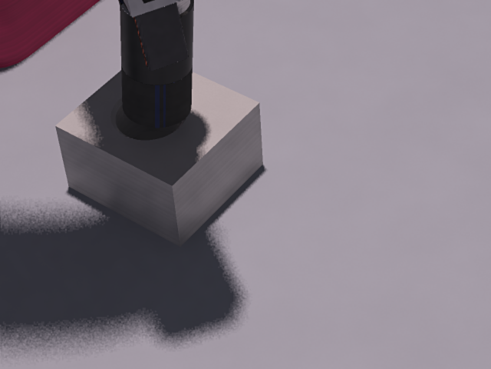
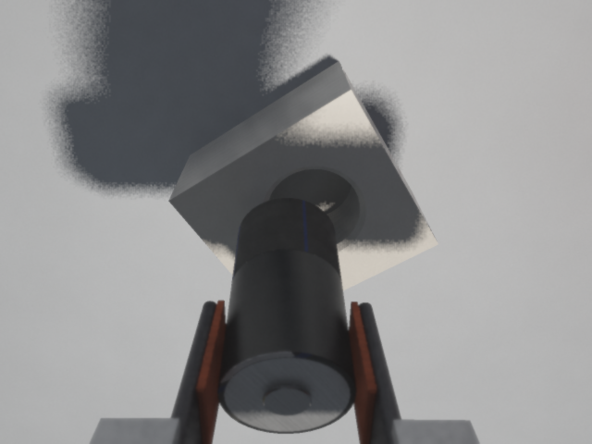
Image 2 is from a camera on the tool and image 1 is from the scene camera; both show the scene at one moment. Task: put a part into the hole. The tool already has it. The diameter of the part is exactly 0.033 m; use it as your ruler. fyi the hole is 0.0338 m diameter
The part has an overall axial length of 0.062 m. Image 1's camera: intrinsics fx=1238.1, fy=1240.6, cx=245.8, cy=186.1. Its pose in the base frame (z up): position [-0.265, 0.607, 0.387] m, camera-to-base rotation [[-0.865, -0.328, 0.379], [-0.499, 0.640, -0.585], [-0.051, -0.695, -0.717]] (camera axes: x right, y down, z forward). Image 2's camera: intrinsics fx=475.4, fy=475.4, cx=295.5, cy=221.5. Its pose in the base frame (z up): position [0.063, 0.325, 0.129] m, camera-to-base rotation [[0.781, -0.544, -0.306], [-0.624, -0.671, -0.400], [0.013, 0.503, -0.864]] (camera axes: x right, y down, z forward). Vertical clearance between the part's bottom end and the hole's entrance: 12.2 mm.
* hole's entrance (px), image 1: [149, 113]
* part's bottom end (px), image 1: [157, 105]
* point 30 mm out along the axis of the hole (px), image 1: [142, 66]
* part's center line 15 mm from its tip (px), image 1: [156, 81]
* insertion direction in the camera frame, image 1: [0.05, 0.69, 0.72]
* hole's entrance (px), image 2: [313, 214]
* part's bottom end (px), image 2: [286, 237]
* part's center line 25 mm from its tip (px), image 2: [286, 289]
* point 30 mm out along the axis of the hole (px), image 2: [318, 262]
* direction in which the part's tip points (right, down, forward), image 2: [-0.02, -0.59, 0.80]
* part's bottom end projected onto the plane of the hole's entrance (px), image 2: [286, 219]
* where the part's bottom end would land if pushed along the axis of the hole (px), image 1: [159, 124]

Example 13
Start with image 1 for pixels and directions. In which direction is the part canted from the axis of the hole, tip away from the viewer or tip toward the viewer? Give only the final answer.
toward

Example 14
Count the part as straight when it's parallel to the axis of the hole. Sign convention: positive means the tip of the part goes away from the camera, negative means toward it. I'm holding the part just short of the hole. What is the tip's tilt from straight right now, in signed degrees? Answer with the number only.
-2

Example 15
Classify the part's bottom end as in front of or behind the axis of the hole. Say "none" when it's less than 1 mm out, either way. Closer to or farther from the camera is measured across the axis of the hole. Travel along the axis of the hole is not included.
in front

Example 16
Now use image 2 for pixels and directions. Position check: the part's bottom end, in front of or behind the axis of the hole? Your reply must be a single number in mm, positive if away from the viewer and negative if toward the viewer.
+1.7

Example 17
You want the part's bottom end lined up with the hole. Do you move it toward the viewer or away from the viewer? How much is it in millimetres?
toward, 1.7 mm
